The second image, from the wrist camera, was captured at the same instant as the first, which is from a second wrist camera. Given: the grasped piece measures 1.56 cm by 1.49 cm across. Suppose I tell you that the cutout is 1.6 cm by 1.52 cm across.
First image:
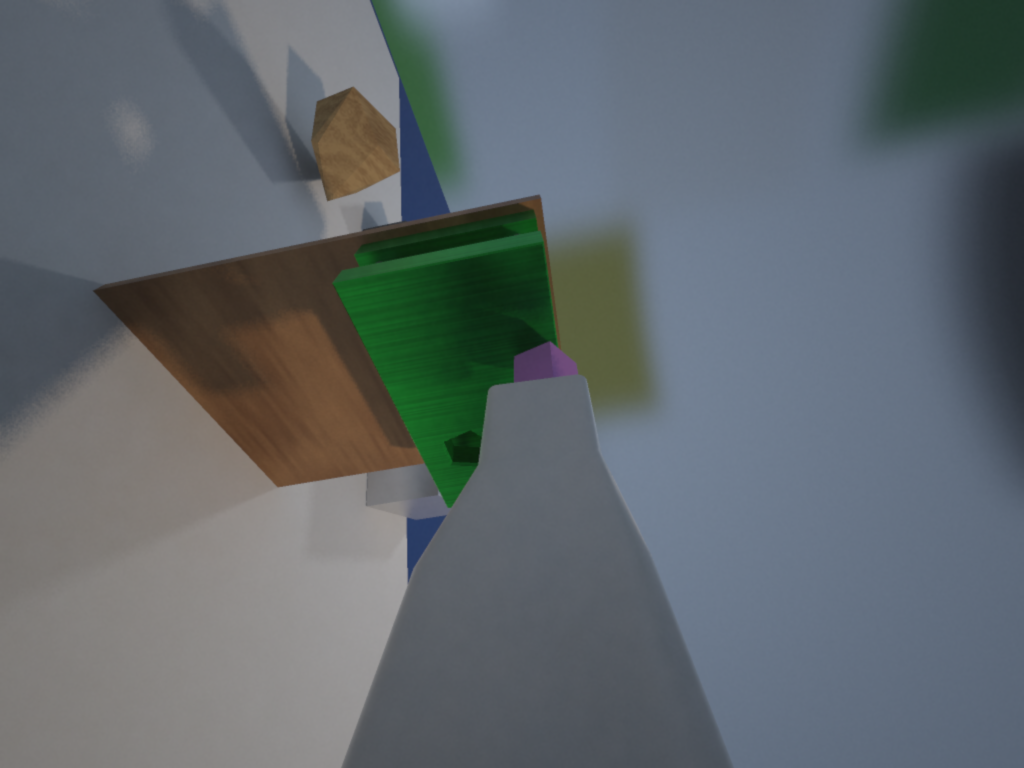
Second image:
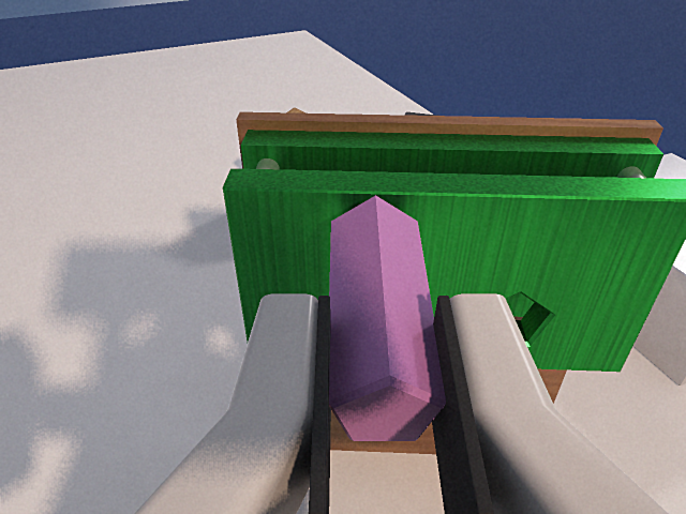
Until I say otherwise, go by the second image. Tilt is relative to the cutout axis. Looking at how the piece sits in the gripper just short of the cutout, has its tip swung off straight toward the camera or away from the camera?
Its tip has swung 4° toward the camera.

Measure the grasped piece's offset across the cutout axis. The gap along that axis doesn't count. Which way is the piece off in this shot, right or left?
It's off to the left.

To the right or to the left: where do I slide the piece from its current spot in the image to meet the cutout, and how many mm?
To the right, 24 mm

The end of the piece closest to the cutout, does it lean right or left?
It leans left.

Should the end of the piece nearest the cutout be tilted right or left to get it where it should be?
right

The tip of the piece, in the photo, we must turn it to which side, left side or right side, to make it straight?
right

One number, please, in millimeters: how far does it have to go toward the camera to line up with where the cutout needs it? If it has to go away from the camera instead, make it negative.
-35 mm

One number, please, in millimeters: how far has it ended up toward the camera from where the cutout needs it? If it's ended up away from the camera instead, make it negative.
+35 mm
